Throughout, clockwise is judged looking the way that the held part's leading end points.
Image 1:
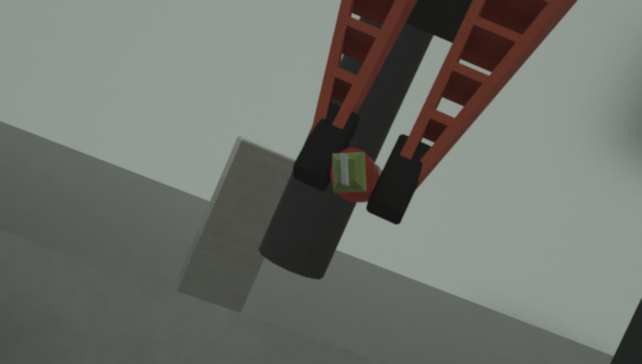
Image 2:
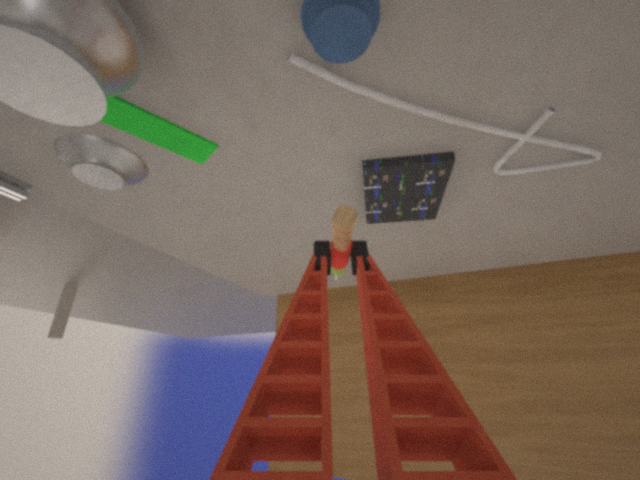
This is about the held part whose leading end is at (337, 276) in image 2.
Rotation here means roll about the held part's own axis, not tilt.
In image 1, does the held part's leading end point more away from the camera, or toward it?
Toward
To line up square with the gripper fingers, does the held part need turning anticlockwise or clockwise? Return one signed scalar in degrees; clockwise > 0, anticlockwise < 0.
-27
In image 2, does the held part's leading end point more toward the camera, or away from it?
Away
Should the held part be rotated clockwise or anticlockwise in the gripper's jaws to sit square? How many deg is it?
27° anticlockwise
